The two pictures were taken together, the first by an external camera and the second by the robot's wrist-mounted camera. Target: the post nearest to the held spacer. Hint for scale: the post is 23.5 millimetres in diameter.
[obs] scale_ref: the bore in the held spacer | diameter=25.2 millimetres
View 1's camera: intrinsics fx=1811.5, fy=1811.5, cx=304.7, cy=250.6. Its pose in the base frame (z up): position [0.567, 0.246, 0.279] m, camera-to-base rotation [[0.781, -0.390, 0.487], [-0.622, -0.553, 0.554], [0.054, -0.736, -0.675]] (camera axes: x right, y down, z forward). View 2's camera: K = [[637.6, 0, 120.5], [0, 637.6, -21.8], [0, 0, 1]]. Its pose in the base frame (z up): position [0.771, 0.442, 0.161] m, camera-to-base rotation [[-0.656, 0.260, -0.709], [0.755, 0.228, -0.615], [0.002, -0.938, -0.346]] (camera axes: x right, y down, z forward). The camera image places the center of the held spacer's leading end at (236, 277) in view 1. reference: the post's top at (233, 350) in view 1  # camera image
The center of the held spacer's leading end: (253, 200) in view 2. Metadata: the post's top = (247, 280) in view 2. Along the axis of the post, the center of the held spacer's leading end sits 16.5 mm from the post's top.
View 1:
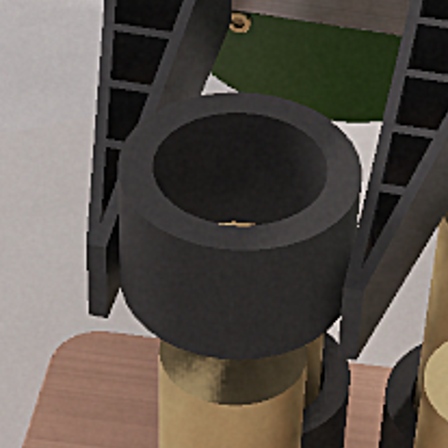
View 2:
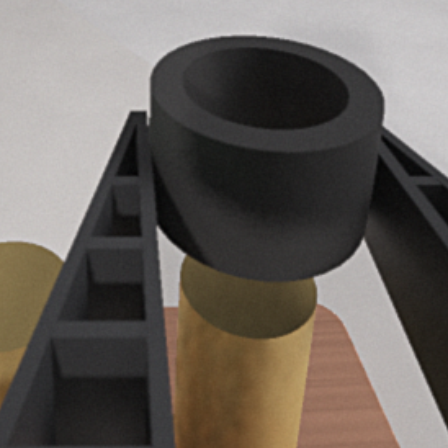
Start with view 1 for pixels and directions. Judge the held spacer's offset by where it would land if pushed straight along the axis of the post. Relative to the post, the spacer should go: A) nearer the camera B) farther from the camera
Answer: B
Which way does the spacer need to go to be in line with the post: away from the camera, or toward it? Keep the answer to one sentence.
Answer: It needs to go away from the camera.
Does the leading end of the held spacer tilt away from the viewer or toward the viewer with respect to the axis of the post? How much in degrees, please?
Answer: 0°
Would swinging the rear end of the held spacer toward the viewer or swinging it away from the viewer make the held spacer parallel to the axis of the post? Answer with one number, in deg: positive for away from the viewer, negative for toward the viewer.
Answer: 0
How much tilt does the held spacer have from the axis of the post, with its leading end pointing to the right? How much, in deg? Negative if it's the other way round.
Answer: 0
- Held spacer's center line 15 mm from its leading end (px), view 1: (239, 203)
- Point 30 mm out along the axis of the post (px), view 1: (239, 208)
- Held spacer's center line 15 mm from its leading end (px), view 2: (260, 122)
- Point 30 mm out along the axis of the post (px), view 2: (260, 133)
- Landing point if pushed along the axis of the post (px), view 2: (246, 277)
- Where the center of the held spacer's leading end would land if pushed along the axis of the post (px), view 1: (233, 353)
